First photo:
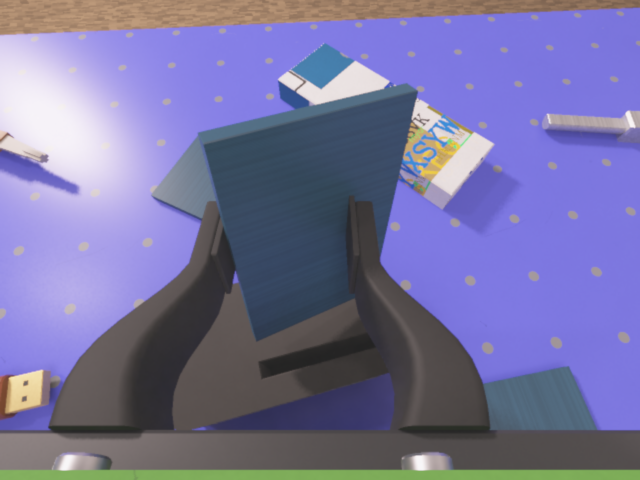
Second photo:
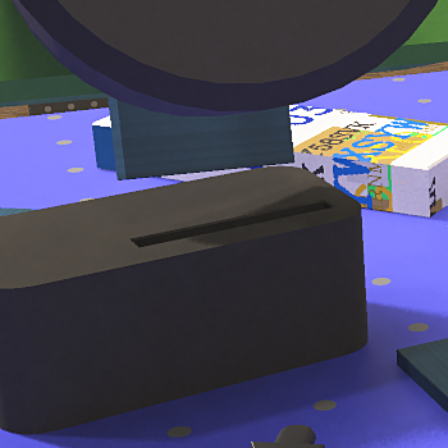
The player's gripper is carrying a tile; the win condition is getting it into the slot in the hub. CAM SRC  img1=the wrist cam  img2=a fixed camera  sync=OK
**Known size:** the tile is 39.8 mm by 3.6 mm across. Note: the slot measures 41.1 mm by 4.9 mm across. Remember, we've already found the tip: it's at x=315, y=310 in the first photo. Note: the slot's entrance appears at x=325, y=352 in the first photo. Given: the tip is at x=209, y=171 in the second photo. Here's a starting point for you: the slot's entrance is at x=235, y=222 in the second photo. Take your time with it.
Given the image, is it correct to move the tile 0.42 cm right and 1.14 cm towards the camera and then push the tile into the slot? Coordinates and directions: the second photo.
No. Swing the tile's tail end 17° towards the camera, pivoting on its tip. Roll it 12° clockwise, as seen from its tail end. Then make that move, and guide it straight in.
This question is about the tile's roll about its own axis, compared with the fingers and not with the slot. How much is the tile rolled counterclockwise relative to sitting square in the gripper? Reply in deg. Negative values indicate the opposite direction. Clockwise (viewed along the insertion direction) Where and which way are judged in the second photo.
+27
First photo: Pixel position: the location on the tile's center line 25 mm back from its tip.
x=315, y=260
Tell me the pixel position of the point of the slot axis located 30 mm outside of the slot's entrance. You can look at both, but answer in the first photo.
x=327, y=337
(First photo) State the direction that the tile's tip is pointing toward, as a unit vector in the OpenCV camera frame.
[-0.01, 0.66, 0.75]
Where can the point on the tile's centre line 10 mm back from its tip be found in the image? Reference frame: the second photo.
x=204, y=122
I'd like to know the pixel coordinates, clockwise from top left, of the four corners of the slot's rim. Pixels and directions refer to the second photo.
x=131, y=239, x=323, y=199, x=333, y=206, x=139, y=246
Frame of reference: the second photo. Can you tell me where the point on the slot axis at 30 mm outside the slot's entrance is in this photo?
x=222, y=76
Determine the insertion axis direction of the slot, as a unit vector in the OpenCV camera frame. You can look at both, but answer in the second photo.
[0.01, 0.92, 0.38]
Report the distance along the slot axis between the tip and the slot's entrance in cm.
0.74 cm
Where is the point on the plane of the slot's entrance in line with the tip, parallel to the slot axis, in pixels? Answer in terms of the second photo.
x=212, y=205
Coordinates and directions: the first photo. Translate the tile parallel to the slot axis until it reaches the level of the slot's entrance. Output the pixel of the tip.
x=315, y=315
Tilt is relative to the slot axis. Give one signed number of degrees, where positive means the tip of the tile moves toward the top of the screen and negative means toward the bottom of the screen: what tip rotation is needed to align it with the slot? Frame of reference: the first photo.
17
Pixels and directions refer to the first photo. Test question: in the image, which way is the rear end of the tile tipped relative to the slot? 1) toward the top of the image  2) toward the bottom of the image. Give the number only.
1
